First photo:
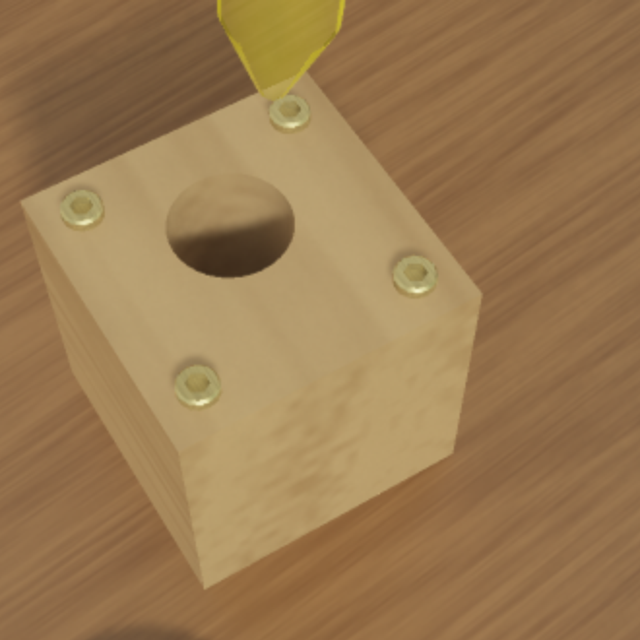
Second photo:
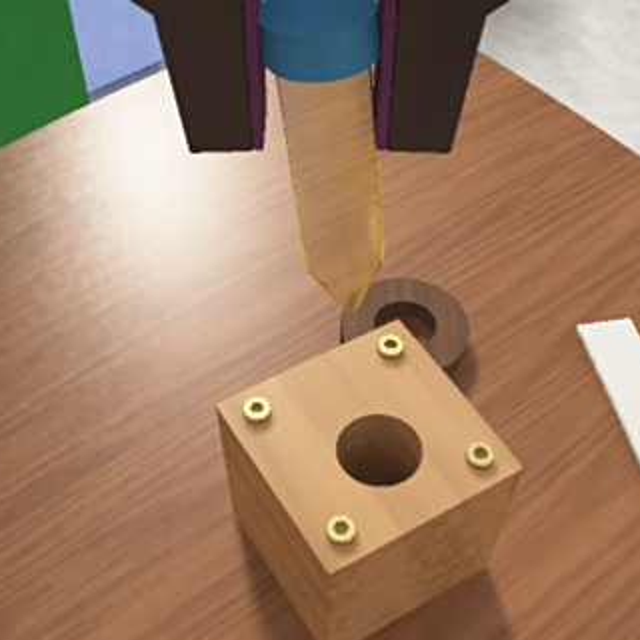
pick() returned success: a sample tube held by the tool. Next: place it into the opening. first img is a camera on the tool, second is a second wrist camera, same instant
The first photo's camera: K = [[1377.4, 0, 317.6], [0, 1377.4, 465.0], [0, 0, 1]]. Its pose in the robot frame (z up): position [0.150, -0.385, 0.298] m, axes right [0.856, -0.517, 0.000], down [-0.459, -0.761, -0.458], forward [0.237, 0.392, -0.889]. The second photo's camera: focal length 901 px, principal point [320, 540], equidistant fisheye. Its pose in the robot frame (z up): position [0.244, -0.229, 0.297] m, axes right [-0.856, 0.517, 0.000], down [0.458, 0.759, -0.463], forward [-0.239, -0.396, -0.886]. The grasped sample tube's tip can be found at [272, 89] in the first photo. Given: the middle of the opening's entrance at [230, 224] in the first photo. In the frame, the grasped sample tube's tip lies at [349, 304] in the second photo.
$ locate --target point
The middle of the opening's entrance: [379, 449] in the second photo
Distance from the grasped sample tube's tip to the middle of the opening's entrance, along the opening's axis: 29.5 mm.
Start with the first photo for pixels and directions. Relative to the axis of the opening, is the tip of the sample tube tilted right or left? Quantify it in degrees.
left, 5.4 degrees
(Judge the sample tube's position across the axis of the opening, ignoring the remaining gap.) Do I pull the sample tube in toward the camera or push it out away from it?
Push it out away from the camera, 6.9 mm.
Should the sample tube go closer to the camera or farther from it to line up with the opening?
Farther
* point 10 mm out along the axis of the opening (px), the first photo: [225, 168]
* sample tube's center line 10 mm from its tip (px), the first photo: [279, 10]
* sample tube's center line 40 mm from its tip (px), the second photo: [324, 78]
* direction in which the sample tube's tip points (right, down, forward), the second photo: [0.09, 0.46, 0.88]
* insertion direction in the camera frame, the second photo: [0.00, 0.46, 0.89]
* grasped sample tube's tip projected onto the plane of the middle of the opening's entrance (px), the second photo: [344, 418]
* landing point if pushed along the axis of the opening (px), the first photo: [280, 270]
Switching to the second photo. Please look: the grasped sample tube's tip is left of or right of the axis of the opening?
left
